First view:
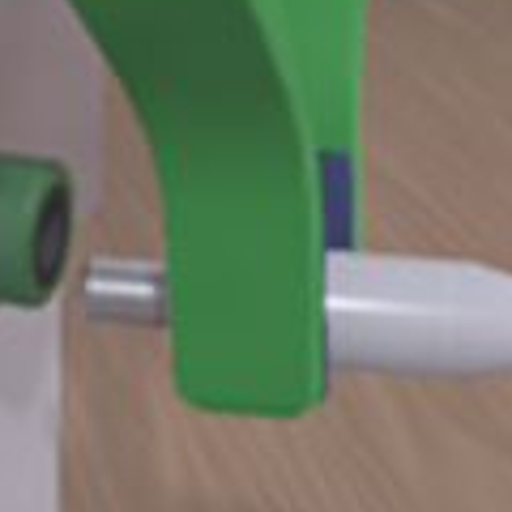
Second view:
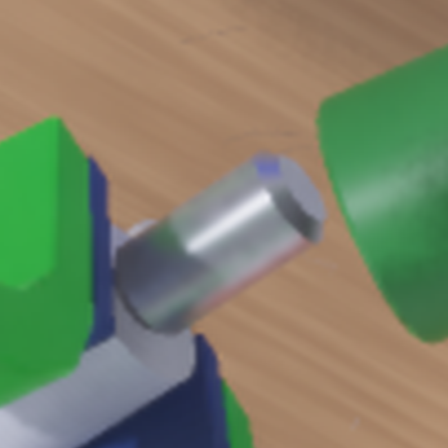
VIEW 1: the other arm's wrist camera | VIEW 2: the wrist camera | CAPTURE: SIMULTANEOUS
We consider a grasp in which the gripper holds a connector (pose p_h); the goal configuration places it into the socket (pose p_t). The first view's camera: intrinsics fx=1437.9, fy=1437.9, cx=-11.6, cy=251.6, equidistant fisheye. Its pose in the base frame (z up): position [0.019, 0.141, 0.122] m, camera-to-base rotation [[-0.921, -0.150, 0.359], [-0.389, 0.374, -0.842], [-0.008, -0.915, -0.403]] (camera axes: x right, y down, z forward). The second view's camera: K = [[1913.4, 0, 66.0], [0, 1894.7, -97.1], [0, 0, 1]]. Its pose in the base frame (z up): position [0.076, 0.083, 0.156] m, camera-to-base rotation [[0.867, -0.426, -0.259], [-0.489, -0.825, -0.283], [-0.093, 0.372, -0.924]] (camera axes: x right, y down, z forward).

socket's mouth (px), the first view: (51, 235)
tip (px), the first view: (80, 288)
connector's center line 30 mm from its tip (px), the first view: (438, 318)
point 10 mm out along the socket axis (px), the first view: (165, 253)
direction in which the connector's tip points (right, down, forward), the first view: [-0.98, -0.08, 0.18]
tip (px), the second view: (302, 188)
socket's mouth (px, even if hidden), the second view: (372, 222)
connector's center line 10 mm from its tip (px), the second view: (150, 288)
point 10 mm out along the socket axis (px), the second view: (189, 298)
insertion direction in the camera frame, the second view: [0.87, -0.43, -0.26]
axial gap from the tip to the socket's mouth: 3 mm
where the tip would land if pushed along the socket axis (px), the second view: (357, 164)
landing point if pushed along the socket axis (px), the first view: (46, 282)
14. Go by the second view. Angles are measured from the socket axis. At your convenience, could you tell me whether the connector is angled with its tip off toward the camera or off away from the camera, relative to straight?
Toward
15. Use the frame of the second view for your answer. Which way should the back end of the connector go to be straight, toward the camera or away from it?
Toward the camera, by 6°.
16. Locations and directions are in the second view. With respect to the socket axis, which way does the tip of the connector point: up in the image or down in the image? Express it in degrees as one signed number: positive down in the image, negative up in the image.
-10
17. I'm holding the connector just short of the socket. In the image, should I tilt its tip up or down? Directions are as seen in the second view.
Down
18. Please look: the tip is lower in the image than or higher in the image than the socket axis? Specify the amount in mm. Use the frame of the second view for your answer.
higher, 3 mm
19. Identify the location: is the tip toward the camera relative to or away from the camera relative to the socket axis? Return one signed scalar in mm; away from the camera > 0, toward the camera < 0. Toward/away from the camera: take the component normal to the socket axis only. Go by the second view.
3
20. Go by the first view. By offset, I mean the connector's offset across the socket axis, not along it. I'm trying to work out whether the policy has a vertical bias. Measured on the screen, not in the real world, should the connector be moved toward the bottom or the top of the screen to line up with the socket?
Top
